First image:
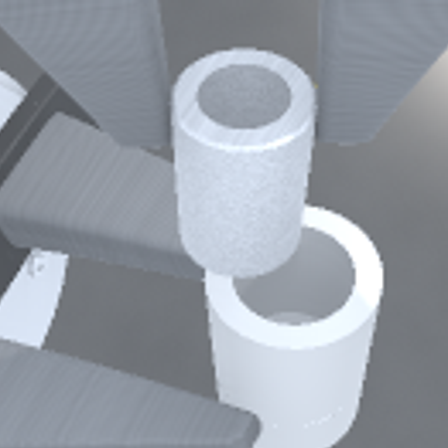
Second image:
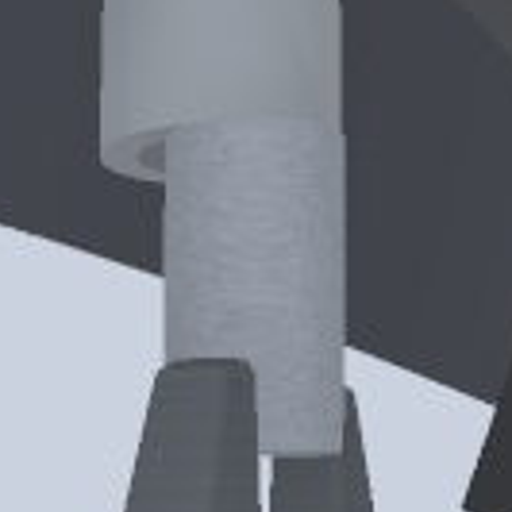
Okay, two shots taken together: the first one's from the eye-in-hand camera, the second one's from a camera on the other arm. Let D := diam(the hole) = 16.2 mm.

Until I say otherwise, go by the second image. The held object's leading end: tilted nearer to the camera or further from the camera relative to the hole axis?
nearer
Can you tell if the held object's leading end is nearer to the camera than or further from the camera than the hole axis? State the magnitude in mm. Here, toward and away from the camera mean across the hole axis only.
nearer, 9.4 mm
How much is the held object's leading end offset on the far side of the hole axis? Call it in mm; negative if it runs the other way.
-9.4
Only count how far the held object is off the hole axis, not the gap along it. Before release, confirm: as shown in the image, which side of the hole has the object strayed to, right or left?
Right
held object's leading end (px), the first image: (240, 228)
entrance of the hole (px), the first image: (293, 273)
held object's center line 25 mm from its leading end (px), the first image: (243, 115)
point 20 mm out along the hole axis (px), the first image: (297, 187)
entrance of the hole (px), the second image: (220, 157)
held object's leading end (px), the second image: (254, 138)
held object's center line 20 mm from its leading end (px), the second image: (254, 355)
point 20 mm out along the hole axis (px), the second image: (220, 356)
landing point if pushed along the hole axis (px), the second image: (254, 130)
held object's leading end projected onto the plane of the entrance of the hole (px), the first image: (240, 231)
